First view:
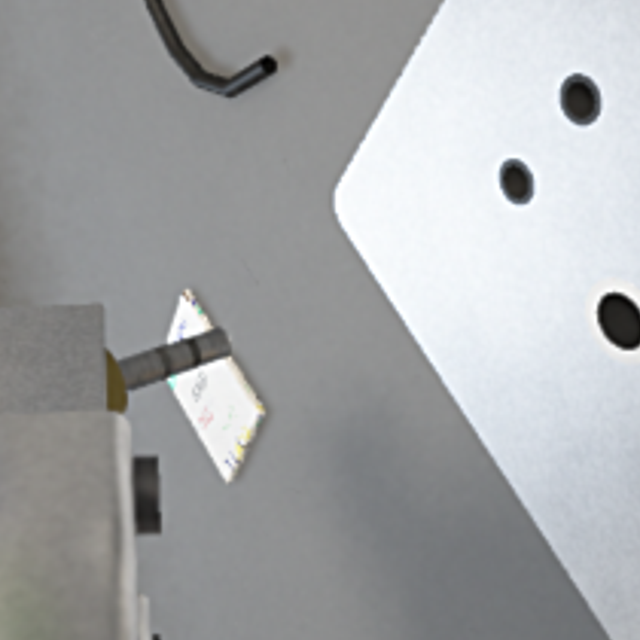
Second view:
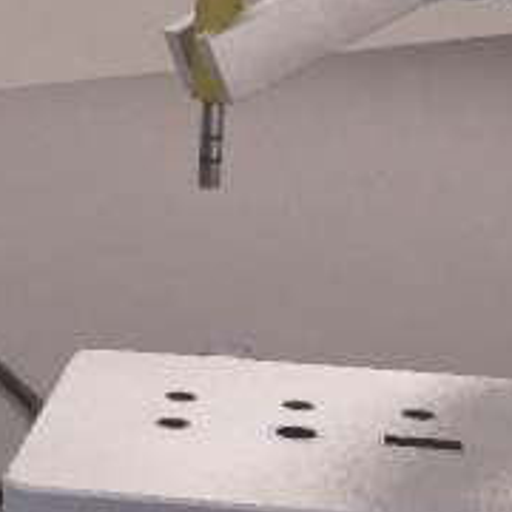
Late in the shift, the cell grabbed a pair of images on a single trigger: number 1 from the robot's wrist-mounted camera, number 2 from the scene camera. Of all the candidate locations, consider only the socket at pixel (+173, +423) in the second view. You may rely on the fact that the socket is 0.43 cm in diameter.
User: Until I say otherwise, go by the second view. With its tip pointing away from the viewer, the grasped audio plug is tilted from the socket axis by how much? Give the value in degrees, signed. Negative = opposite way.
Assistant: 0

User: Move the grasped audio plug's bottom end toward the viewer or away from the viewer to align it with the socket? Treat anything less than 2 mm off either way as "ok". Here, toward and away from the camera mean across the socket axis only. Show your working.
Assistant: The second view: tip at (208, 188), socket at (173, 423)
The first view: tip at (226, 340), socket at (516, 182)
Let g be the gap along the axis, d the offset away from the second view's camera, and s the offset to the right in the second view
s ≈ 3.6 mm
In the second view it looks 37.1 mm out along the axis: 0.95 g + 0.32 d = 37.1
In the first view it looks 34.1 mm out along the axis: 0.73 g - 0.59 d - 0.34 s = 34.1
Solving: g = 41.8 mm, d = -8.2 mm
So: Away
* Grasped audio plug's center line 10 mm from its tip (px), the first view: (145, 368)
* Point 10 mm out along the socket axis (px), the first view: (455, 200)
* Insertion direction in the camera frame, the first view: [0.85, -0.24, 0.47]
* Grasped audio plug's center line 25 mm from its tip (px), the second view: (217, 25)
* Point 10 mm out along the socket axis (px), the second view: (176, 367)
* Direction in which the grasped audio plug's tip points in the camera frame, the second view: [-0.02, 0.95, 0.32]
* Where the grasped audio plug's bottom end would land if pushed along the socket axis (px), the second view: (193, 440)
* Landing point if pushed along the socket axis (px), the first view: (506, 244)
